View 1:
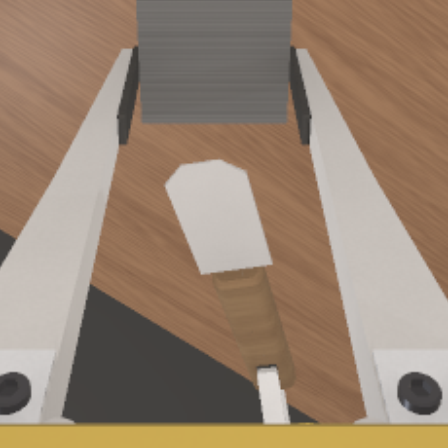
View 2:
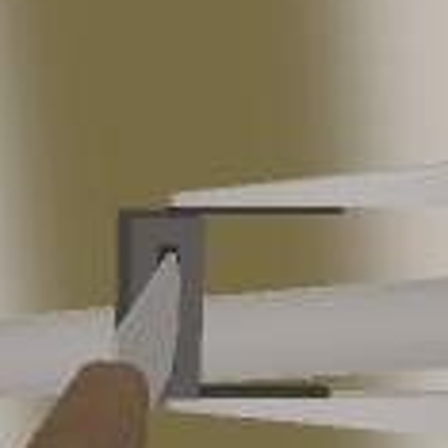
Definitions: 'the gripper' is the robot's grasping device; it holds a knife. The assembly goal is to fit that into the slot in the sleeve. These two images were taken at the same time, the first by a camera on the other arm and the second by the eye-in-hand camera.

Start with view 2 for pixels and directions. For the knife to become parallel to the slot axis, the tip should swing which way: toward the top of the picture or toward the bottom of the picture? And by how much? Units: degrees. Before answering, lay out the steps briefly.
Tip at x=177, y=301
50 mm back along its center line: x=126, y=386
If it were straight, that would be at x=211, y=333
The difference has a component of 56.0 px toward the bottom of the picture
At about 5.54 px/mm, that's 56.0 / 5.54 = 10.1 mm
Its rear end leans asin(10.1 / 50) = 12° that way, so its tip points toward the top of the picture
Answer: down, 12°
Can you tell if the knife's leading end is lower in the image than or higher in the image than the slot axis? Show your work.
Tip at x=177, y=301, slot at x=166, y=311
Gap along the axis ≈ 18.7 mm
Pushed straight in, it lands at x=167, y=291
Its miss has a component of 19.4 px toward the top of the picture
Scale that way ≈ 4.53 px/mm
Offset = 19.4 / 4.53 = 4.3 mm
Answer: higher
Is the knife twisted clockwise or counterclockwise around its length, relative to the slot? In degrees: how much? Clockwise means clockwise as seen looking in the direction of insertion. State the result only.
0°
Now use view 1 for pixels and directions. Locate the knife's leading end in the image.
x=199, y=162
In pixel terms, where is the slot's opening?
x=214, y=108
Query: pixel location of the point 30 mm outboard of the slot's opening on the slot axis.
x=214, y=193
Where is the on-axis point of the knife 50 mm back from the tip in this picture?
x=231, y=252
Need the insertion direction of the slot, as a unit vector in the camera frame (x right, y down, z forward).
[0.00, -0.90, -0.43]
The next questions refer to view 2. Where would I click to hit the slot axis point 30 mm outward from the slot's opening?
x=183, y=329
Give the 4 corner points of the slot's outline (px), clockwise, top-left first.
x=158, y=246, x=178, y=246, x=174, y=374, x=154, y=374
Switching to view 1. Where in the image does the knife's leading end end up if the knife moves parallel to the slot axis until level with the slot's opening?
x=199, y=108
